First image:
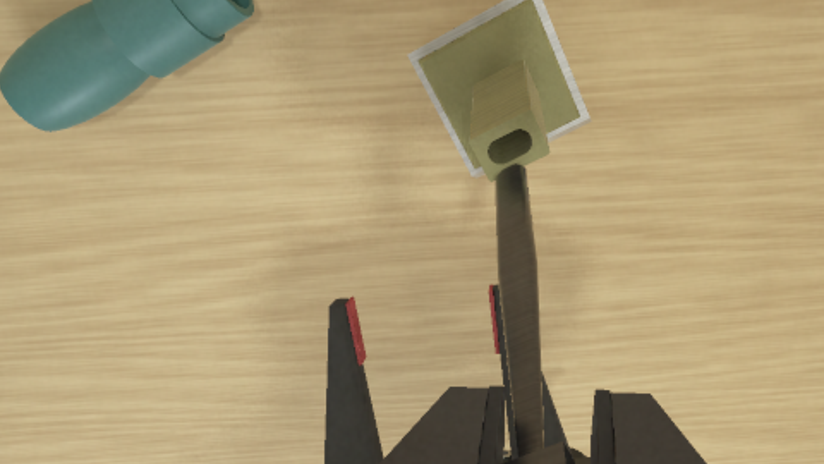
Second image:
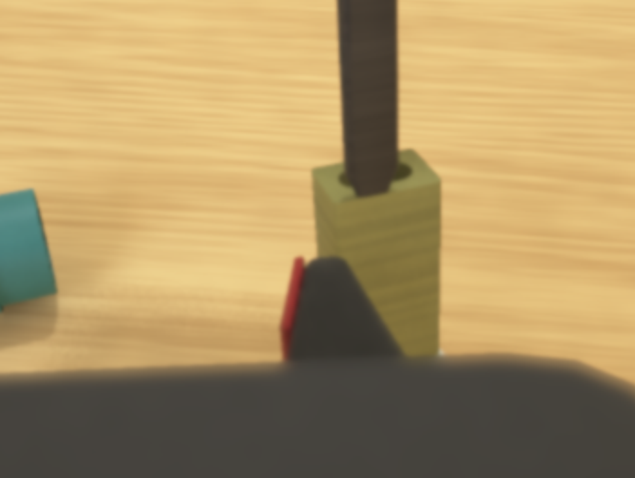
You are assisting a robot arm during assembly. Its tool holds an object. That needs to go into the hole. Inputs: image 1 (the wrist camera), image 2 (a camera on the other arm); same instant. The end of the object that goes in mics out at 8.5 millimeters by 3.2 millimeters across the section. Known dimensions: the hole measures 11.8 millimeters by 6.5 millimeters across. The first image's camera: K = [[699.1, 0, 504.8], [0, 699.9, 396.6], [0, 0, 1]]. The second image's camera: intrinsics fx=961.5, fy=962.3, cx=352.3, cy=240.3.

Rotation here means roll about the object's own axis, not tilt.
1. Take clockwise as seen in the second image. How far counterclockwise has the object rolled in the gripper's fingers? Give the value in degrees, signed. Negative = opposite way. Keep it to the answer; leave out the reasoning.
26
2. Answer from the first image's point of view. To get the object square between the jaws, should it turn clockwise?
yes
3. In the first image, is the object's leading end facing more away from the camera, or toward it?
away
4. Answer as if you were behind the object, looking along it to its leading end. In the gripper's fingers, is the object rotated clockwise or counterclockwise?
counterclockwise
